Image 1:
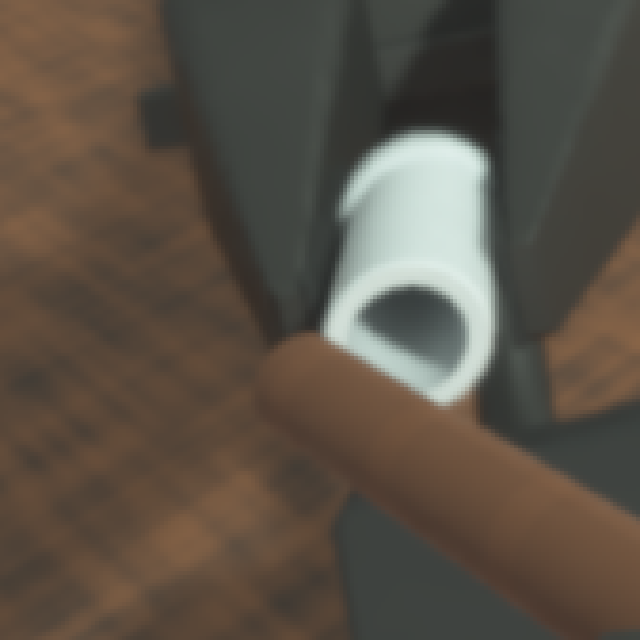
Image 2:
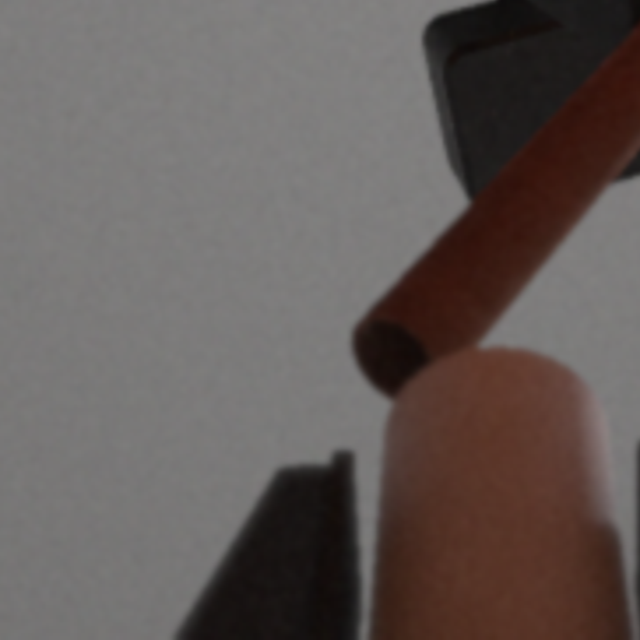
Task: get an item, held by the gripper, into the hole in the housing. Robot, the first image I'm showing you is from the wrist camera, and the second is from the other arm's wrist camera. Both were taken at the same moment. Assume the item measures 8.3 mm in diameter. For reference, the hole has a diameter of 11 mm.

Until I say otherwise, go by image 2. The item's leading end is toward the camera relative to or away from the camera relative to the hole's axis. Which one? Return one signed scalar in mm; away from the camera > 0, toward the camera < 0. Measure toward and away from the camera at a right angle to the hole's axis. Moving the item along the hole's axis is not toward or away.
3.9
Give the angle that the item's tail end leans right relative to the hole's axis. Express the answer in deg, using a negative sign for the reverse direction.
30.5
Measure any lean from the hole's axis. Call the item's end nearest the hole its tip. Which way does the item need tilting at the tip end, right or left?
Right
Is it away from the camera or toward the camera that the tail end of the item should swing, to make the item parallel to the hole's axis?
away
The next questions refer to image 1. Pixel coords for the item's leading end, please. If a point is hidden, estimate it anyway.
(300, 383)
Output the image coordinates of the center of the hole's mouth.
(408, 340)
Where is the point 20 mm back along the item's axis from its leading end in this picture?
(414, 457)
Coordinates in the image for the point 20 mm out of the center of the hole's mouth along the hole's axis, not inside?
(395, 441)
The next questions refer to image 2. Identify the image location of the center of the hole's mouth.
(495, 436)
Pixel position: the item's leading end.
(394, 361)
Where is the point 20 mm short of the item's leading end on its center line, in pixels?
(519, 219)
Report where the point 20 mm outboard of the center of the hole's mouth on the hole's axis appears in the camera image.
(492, 258)
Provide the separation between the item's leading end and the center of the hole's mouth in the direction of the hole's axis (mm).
12.2
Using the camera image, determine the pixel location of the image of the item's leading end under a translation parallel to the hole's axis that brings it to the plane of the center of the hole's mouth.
(386, 481)
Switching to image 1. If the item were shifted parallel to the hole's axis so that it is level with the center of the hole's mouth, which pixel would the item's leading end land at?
(316, 325)
